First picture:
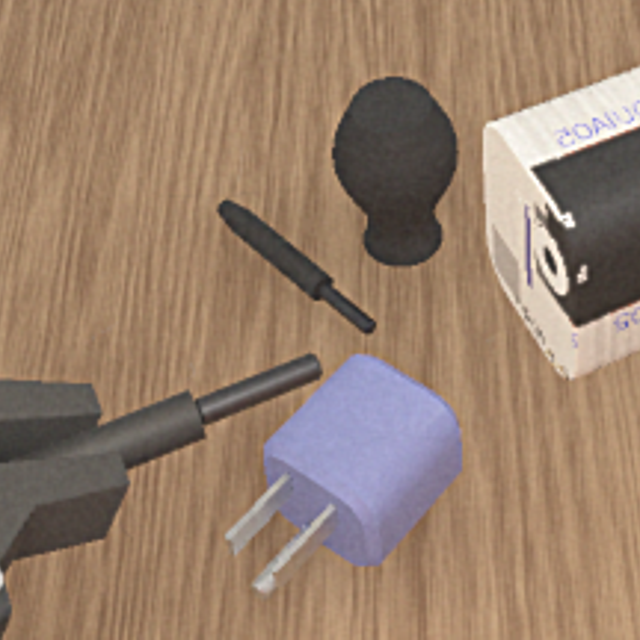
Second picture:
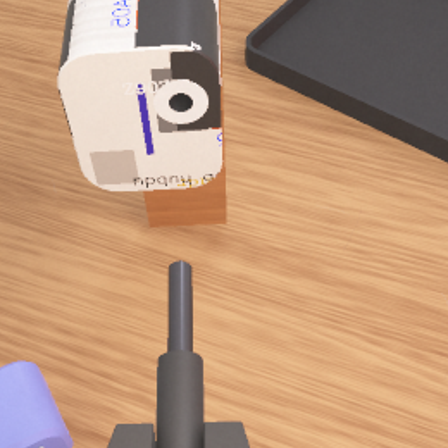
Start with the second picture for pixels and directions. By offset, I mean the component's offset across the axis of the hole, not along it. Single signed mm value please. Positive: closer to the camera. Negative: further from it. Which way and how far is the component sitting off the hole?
-2.5
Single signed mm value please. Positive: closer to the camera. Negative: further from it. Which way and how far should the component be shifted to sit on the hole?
2.5
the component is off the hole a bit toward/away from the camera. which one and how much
away, 2.5 mm
